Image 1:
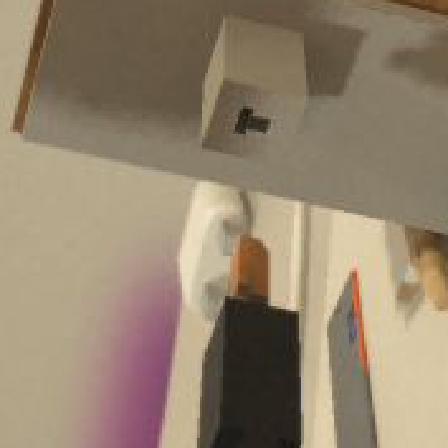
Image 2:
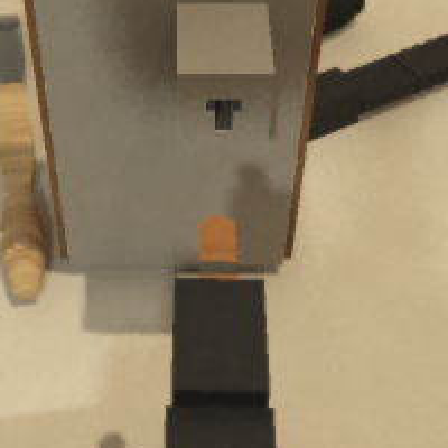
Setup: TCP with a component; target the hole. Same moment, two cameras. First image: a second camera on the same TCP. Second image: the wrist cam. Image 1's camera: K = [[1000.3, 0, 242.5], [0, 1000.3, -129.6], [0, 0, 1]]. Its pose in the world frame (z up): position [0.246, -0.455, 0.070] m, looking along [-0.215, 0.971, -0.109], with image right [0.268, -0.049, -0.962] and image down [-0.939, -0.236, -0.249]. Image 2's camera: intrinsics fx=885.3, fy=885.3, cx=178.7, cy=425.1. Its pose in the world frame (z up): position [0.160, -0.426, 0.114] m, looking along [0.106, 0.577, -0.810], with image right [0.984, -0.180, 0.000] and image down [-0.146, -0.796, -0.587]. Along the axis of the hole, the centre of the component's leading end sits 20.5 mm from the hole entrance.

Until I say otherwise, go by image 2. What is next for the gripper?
Shift the component 1.4 mm right. Then push it straight in.
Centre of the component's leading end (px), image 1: (251, 240)
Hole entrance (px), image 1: (253, 123)
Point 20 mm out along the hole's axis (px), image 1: (255, 228)
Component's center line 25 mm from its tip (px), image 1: (248, 431)
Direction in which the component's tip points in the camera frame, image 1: [0.02, -0.41, 0.91]
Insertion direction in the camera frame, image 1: [0.00, -0.40, 0.92]
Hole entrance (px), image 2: (223, 116)
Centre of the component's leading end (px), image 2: (216, 222)
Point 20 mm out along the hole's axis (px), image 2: (228, 219)
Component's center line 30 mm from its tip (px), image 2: (219, 429)
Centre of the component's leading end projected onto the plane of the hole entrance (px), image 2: (212, 115)
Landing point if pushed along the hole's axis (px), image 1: (250, 131)
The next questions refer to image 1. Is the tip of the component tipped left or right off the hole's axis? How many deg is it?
Right, 1°
